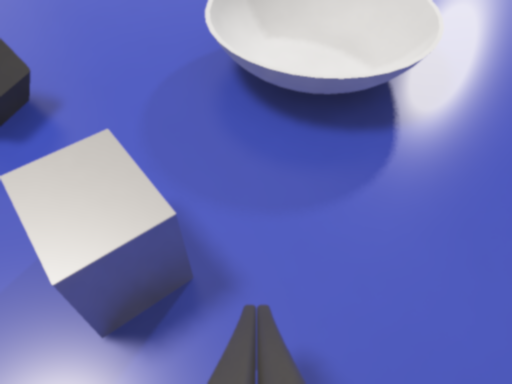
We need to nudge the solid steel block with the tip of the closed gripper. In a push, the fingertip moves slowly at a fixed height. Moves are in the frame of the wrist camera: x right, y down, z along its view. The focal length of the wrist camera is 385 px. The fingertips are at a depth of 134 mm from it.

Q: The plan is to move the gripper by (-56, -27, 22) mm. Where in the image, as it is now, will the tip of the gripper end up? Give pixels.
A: (118, 234)

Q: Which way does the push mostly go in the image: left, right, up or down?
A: left

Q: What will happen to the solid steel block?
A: It slides along with almost no turn.
